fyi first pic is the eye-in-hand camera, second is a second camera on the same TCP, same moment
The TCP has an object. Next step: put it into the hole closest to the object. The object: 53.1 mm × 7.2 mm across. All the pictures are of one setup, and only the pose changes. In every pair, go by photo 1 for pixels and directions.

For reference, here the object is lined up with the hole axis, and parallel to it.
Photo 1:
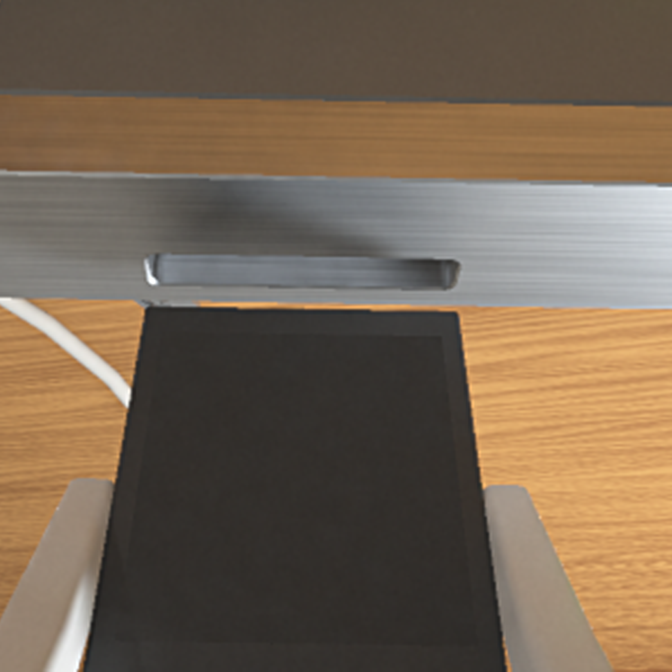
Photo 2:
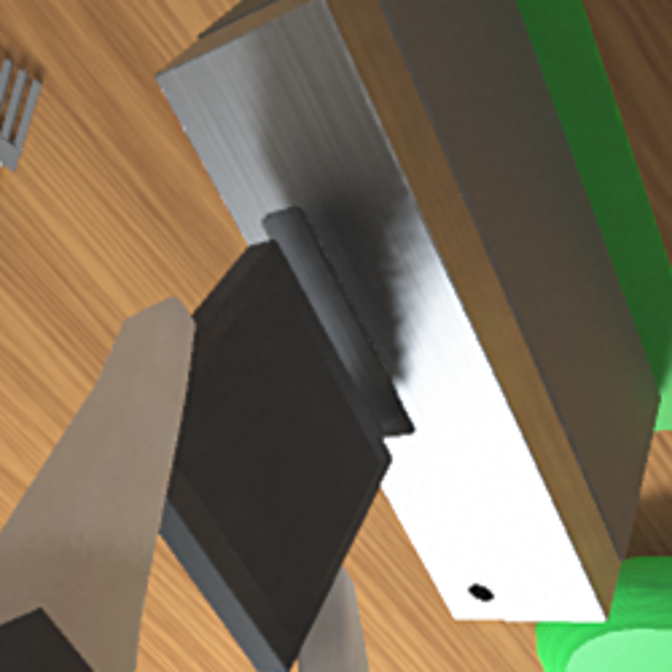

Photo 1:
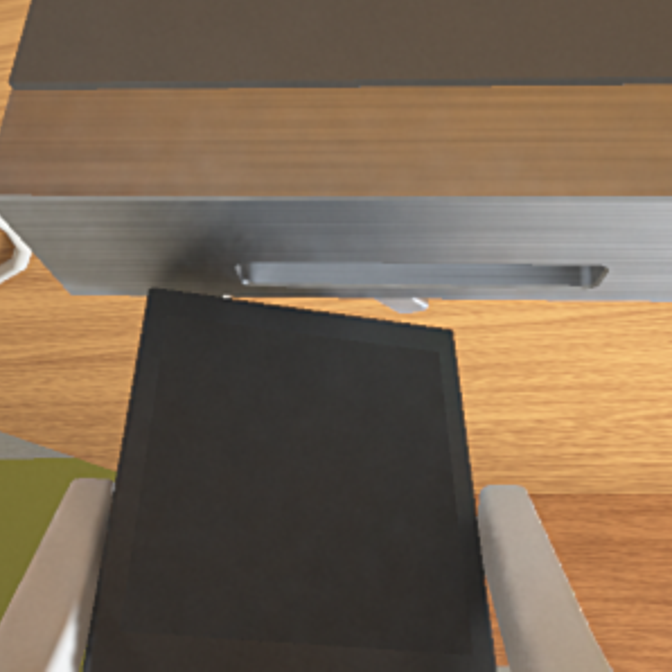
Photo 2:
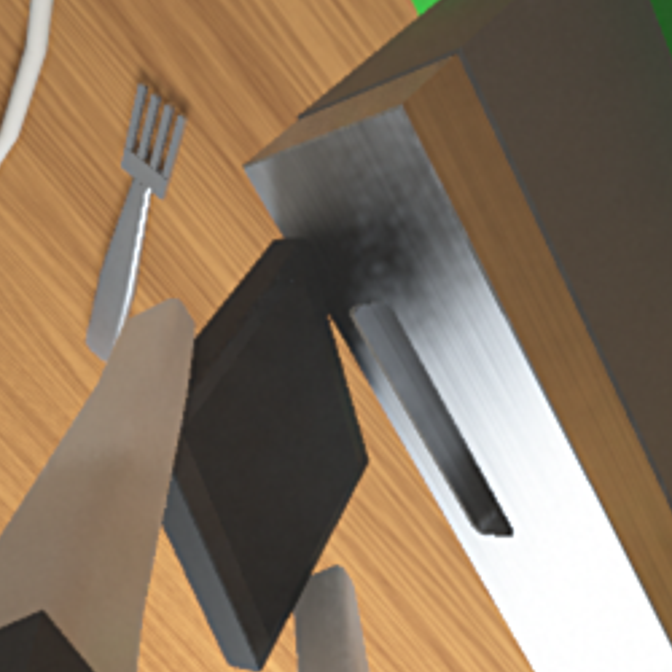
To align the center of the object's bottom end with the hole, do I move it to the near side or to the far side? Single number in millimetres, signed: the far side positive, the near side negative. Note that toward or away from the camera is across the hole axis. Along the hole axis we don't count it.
-16
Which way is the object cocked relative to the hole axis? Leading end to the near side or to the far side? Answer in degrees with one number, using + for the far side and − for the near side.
+12
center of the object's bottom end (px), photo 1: (302, 318)

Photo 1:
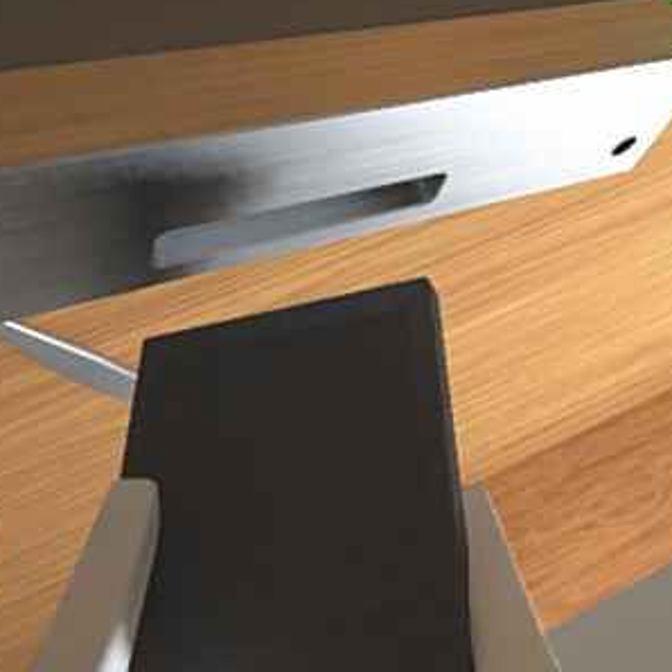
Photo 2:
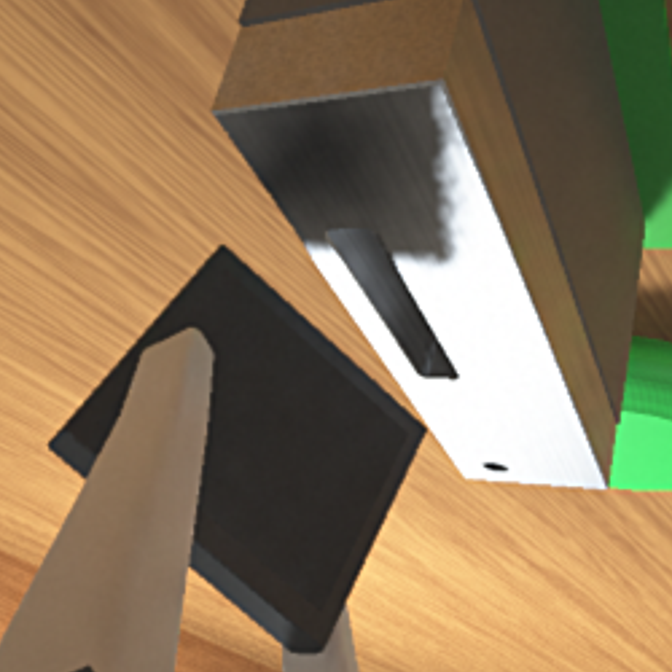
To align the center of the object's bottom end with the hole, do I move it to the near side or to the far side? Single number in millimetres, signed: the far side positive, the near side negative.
-8
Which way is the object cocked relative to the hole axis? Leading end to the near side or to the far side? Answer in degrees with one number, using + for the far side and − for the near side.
+11
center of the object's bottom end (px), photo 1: (284, 318)

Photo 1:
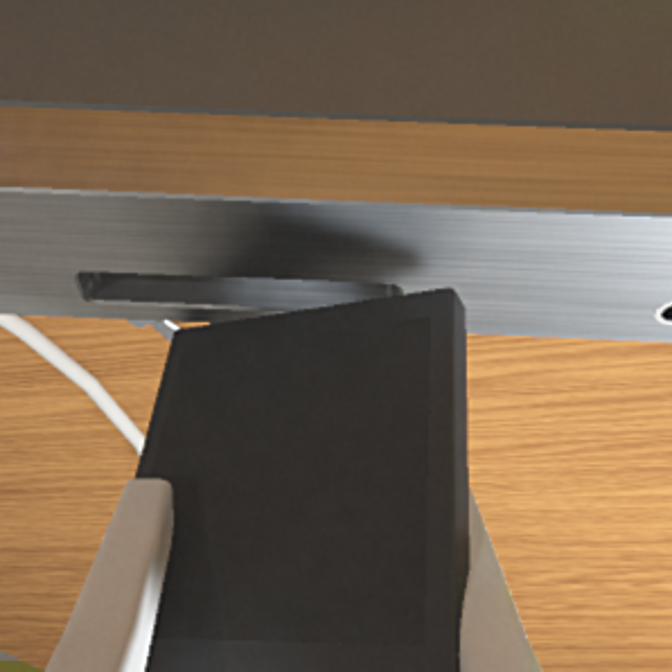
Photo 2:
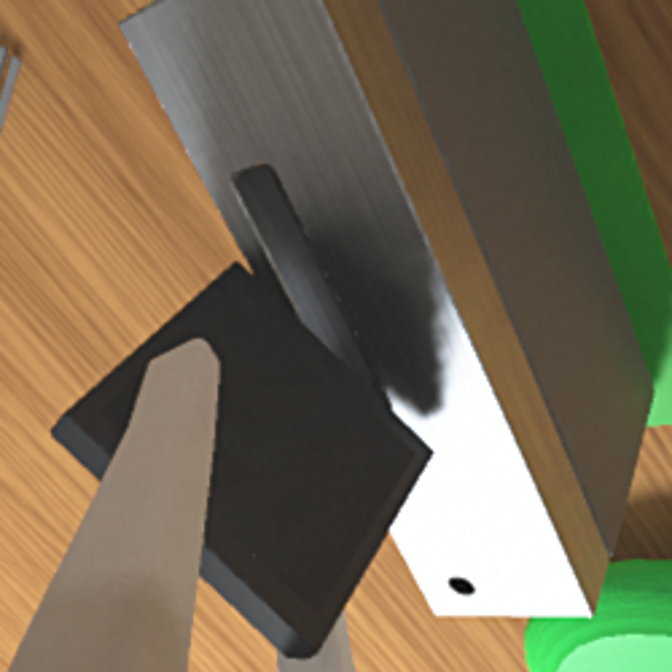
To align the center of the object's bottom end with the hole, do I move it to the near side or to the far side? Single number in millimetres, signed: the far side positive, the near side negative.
-1
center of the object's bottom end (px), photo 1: (310, 319)
